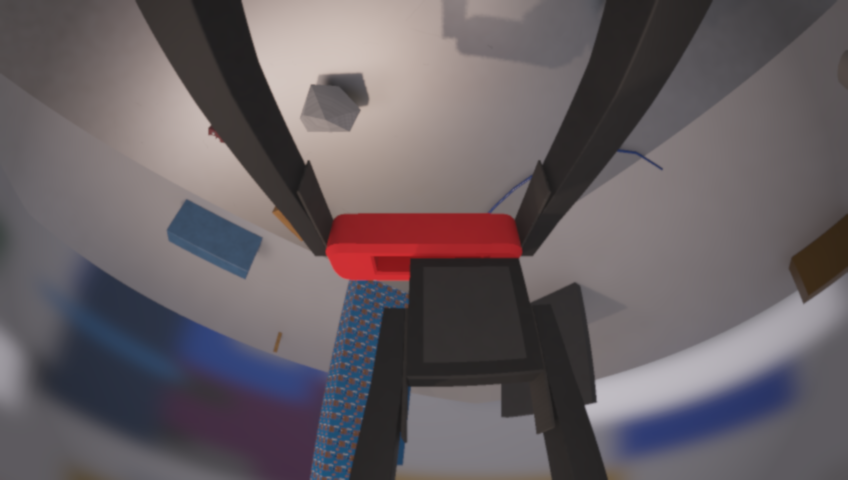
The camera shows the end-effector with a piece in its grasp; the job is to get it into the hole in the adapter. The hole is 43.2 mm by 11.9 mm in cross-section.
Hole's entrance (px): (430, 266)
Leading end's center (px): (464, 264)
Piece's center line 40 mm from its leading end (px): (473, 363)
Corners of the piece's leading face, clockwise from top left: (412, 257), (516, 257), (511, 271), (412, 271)
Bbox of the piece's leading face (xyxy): [412, 257, 516, 271]
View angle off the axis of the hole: 57°
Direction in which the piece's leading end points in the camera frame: [0.00, -0.72, 0.69]

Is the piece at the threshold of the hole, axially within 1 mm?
Yes
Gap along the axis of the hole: 1 mm
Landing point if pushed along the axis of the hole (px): (464, 263)
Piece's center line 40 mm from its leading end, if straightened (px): (471, 367)

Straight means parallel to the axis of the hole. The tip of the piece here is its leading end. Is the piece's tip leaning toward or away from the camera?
It's leaning away from the camera.

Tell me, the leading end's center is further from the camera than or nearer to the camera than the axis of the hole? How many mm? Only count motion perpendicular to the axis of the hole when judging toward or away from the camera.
Nearer, 1 mm

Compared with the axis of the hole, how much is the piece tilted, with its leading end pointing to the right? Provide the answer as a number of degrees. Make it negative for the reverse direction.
-1
